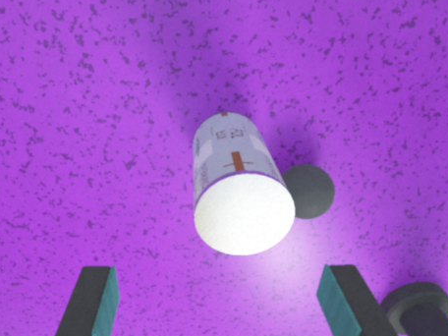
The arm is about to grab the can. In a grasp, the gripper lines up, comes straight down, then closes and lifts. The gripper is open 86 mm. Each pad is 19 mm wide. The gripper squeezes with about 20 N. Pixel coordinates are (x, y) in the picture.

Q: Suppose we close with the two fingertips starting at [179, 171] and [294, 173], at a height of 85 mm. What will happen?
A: It's held firmly, and lifts cleanly.
